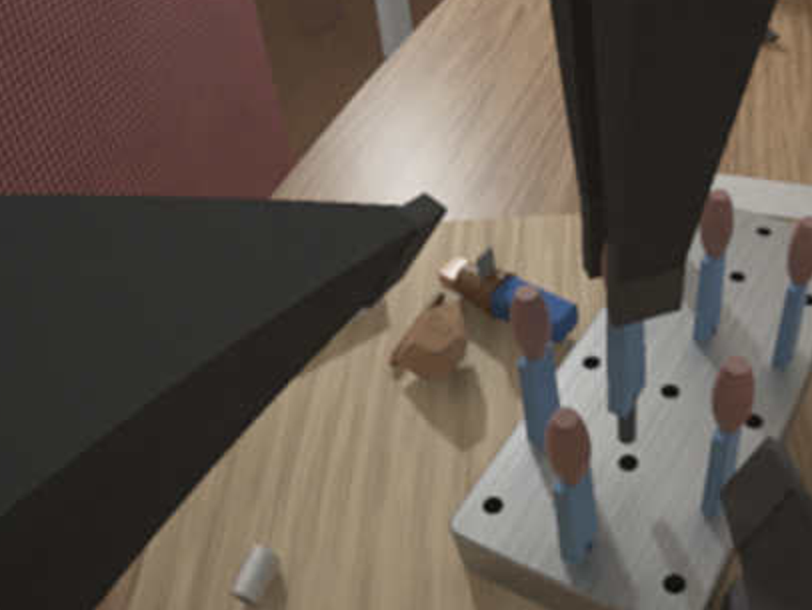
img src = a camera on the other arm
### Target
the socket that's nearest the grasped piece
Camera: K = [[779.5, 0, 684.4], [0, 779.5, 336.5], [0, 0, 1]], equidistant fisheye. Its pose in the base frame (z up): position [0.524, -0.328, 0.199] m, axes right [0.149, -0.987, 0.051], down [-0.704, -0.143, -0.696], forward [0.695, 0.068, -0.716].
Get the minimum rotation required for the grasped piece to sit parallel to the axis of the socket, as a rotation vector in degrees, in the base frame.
[0, 0, 0]
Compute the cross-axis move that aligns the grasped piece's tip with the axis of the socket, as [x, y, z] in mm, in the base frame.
[0.2, -0.1, 0.0]
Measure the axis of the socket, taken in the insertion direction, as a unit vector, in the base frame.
[0.00, 0.00, -1.00]
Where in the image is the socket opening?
[628, 462]
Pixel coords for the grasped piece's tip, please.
[627, 437]
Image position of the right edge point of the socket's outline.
[639, 462]
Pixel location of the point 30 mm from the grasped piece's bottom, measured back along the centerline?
[626, 359]
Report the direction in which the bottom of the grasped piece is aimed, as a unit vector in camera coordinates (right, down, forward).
[-0.05, 0.69, 0.72]
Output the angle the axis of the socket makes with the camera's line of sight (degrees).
35°
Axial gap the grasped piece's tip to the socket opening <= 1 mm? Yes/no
No
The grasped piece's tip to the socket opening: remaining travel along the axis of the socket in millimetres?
12.0 mm
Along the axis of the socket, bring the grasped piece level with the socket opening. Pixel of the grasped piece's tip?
[627, 463]
